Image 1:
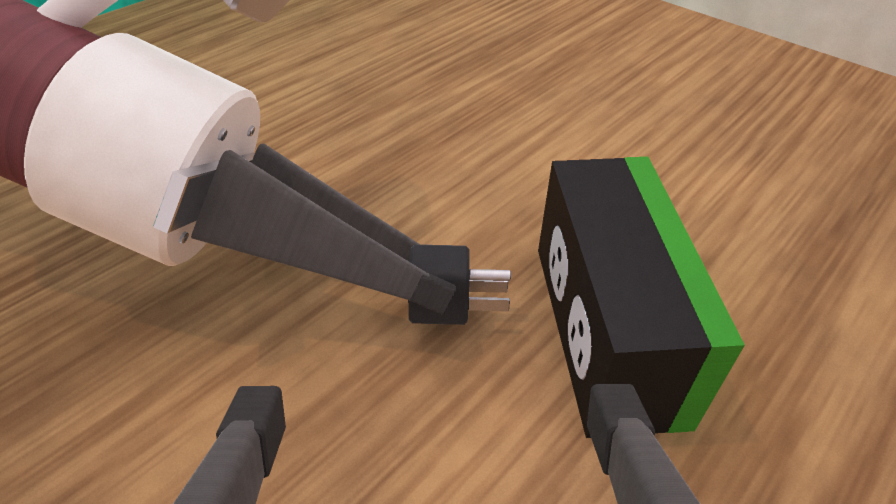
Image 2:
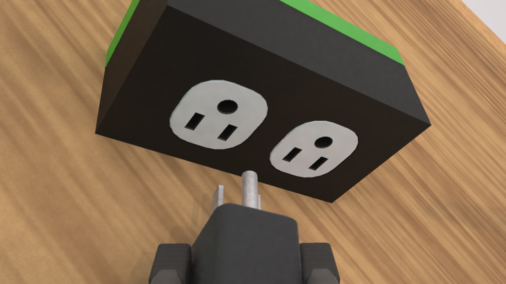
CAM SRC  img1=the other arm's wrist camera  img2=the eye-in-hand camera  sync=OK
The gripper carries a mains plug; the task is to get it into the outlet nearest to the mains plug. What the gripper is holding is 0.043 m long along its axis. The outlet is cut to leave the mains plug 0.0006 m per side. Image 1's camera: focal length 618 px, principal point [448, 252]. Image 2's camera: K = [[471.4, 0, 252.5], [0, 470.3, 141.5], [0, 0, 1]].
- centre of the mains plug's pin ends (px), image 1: [509, 286]
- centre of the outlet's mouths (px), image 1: [557, 263]
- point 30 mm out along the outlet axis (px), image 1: [490, 267]
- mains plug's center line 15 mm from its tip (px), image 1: [475, 285]
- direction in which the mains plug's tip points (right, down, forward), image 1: [1.00, 0.03, -0.01]
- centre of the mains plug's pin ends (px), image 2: [242, 185]
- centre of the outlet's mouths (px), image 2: [218, 118]
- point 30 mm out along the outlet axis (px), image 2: [223, 192]
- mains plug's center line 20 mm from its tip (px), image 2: [242, 240]
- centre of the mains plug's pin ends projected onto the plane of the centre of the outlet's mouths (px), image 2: [236, 131]
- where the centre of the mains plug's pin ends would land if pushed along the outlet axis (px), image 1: [560, 283]
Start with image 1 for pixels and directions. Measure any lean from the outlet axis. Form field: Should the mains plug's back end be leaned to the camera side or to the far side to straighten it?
The back end should be leaned 4° to the camera side.
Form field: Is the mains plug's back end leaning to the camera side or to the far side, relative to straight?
The back end leans 4° to the far side.
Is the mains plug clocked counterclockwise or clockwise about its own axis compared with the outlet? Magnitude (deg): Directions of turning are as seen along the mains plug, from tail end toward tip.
9° counterclockwise
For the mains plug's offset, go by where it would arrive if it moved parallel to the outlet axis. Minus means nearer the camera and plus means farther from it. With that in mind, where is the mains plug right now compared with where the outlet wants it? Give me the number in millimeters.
-3.7 mm
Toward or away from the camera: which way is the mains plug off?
Toward the camera
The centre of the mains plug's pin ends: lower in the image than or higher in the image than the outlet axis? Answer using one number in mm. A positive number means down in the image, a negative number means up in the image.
8.9
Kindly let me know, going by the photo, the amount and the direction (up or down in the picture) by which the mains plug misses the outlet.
Down, 8.9 mm
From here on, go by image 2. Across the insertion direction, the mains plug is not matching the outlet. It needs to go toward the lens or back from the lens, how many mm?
Toward the lens, 7.7 mm.
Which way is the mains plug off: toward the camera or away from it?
Away from the camera, 7.7 mm.
